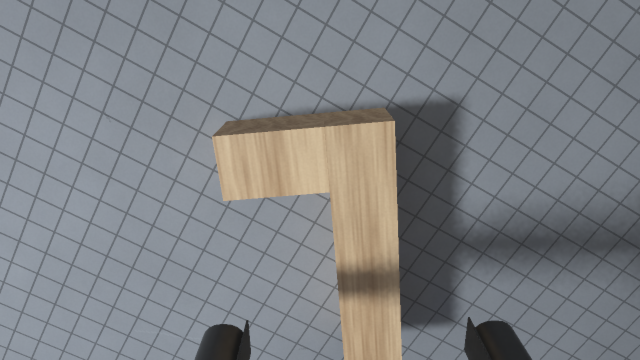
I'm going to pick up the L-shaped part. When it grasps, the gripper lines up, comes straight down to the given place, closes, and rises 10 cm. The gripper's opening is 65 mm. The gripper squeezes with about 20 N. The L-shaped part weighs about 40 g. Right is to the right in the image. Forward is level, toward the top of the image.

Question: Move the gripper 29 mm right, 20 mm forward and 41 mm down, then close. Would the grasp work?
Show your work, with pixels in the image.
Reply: Open fingertips: [340, 217] and [514, 214]
Their height above the table: 8 mm
Way in: a finger hits the L-shaped part at [332, 224].
Answer: No.
